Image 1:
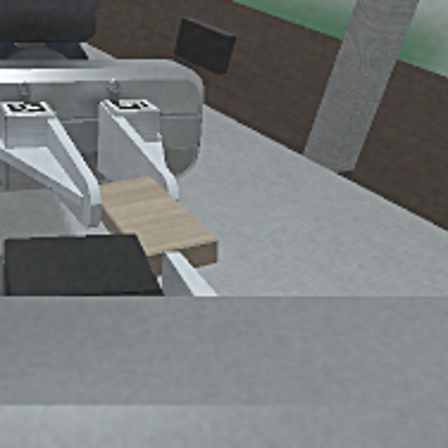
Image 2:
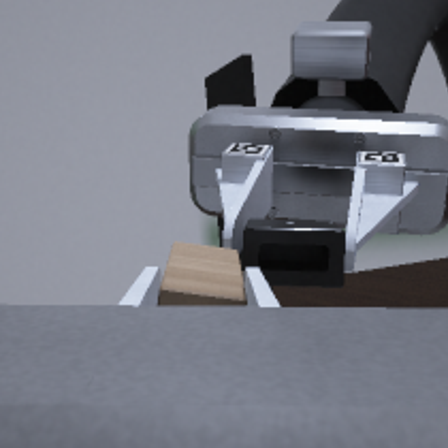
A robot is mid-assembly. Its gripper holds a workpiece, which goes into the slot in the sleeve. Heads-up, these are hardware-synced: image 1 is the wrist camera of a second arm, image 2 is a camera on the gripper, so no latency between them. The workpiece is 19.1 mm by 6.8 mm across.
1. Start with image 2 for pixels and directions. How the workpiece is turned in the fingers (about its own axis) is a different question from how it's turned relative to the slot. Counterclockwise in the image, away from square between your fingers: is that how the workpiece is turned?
No

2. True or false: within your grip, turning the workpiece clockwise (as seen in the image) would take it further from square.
True

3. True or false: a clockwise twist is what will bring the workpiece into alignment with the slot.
False

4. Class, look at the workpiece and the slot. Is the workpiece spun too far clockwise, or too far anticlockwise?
clockwise

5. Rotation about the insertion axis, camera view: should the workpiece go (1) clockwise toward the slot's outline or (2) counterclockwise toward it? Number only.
2

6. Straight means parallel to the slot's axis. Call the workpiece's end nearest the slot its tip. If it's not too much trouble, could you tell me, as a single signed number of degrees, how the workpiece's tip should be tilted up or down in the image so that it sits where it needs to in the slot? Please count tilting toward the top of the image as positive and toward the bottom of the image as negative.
-6°

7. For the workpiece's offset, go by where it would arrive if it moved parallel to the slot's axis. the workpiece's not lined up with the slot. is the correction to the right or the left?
to the right

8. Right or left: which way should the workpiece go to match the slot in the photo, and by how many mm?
Right, 26 mm

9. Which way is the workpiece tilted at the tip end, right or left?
Left

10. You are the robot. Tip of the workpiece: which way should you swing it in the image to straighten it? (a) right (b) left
a
